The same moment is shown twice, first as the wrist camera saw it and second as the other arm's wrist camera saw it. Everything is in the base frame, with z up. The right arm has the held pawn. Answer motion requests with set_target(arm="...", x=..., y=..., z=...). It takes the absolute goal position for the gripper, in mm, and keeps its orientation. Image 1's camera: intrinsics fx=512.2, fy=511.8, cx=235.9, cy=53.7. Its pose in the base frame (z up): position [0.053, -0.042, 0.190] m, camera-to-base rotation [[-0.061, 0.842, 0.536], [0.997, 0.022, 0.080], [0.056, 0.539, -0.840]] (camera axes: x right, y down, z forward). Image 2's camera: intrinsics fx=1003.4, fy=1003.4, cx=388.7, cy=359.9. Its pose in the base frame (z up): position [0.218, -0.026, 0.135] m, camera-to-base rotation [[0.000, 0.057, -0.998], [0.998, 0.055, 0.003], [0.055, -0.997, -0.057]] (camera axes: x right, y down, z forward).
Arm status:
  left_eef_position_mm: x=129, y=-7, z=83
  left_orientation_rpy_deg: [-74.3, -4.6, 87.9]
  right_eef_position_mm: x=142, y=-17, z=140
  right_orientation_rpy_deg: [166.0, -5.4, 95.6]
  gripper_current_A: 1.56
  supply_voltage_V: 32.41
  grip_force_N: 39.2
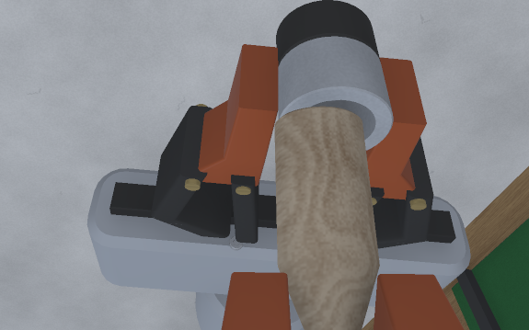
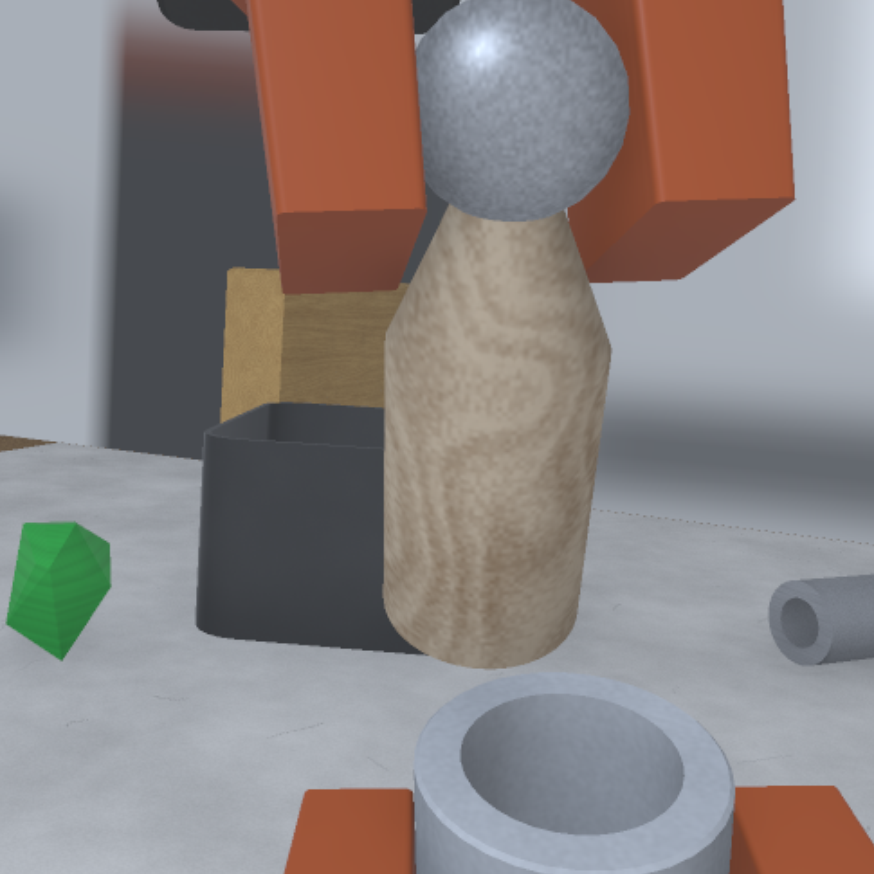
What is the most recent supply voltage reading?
32.41 V

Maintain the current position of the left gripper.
set_target(arm="left", x=129, y=-7, z=83)
